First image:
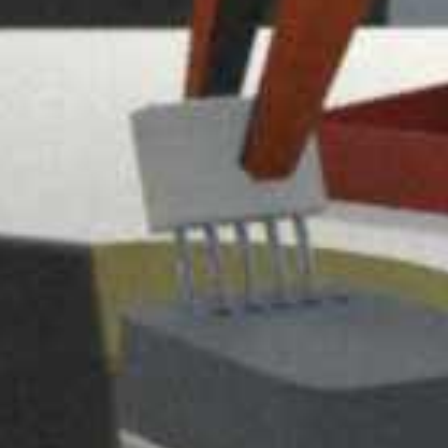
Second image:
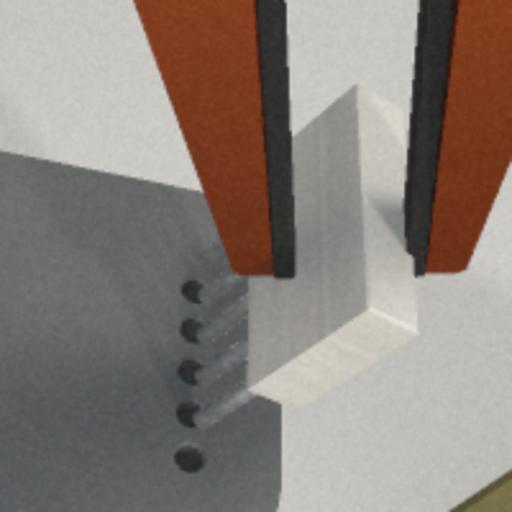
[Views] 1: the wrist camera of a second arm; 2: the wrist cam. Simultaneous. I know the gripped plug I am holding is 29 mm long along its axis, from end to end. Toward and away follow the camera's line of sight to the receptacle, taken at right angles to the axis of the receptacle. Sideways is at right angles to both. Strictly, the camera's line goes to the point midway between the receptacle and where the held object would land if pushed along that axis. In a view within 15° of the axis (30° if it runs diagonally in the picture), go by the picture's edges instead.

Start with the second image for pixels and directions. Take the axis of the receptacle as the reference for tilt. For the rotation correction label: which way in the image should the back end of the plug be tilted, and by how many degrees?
Left, 19°
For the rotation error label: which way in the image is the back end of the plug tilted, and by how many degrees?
Right, 19°
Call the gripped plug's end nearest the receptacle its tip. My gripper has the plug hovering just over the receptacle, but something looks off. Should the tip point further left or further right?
Further right.
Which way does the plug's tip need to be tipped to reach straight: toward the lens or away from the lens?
Away from the lens, by 8°.
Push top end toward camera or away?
toward
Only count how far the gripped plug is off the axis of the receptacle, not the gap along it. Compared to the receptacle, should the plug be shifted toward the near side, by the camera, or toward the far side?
Toward the near side, 4.0 mm.
